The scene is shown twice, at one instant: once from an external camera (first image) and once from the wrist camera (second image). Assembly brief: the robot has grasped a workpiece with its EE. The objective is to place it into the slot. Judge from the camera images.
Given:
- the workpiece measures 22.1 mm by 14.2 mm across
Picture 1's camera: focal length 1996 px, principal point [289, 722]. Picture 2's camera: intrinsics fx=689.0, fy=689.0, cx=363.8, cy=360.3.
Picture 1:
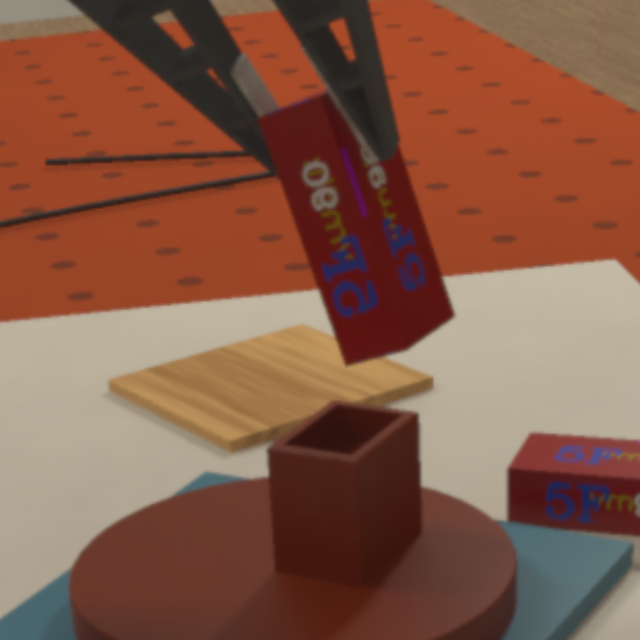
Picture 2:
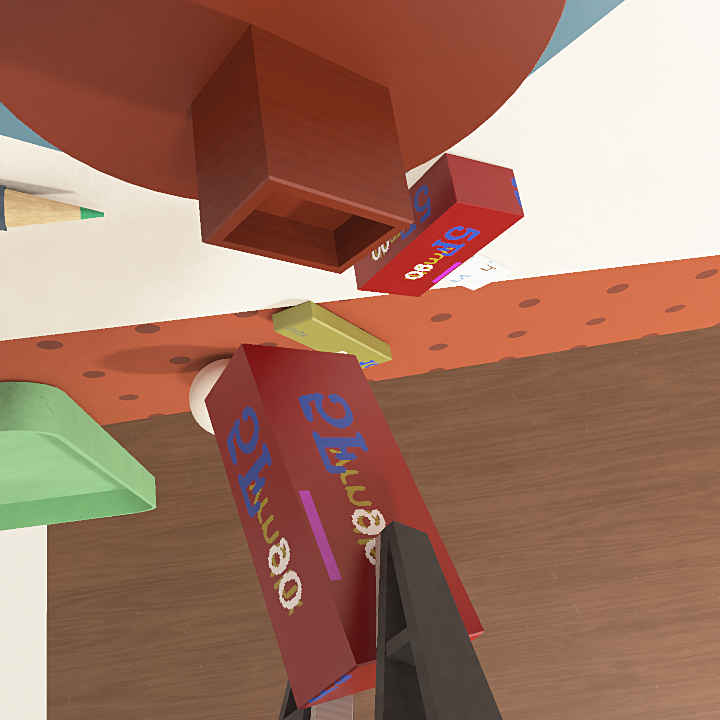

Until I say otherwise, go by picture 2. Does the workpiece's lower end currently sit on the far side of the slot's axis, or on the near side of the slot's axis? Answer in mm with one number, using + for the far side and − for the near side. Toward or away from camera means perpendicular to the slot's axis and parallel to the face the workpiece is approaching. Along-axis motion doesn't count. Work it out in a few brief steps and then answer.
Picture 2: tip at [281, 375], slot at [310, 233]
Picture 1: tip at [401, 341], slot at [344, 429]
Let g be the gap along the axis, d the offset away from picture 2's camera, and s the offset to the right in picture 2
s ≈ -7.6 mm
In picture 2 it looks 22.5 mm out along the axis: 0.87 g + 0.5 d + 0.02 s = 22.5
In picture 1 it looks 12.0 mm across the axis (right is positive): 0.99 d - 0.14 s = 12.0
Solving: g = 19.7 mm, d = 11.0 mm
Final answer: 11.0
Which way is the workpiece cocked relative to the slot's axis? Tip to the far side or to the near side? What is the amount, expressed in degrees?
Far side, 15°
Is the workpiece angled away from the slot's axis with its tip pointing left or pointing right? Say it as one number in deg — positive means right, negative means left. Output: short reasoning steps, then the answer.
Tip at [281, 375]
30 mm back along its center line: [343, 538]
If it were straight, that would be at [302, 560]
The difference has a component of 44.5 px right
At about 6.77 px/mm, that's 44.5 / 6.77 = 6.6 mm
Its rear end leans asin(6.6 / 30) = 13° that way, so its tip points left
Final answer: -13
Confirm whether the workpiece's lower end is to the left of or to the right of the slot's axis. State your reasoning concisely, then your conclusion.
Tip at [281, 375], slot at [310, 233]
Gap along the axis ≈ 19.8 mm
Pushed straight in, it lands at [269, 269]
Its miss has a component of 44.9 px left
Scale that way ≈ 5.94 px/mm
Offset = 44.9 / 5.94 = 7.6 mm
Final answer: Left
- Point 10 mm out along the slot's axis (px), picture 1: [341, 382]
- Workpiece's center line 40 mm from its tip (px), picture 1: [332, 140]
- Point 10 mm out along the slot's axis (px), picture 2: [317, 289]
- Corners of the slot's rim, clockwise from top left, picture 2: [222, 240], [274, 190], [395, 226], [338, 267]
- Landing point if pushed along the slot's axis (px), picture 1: [404, 437]
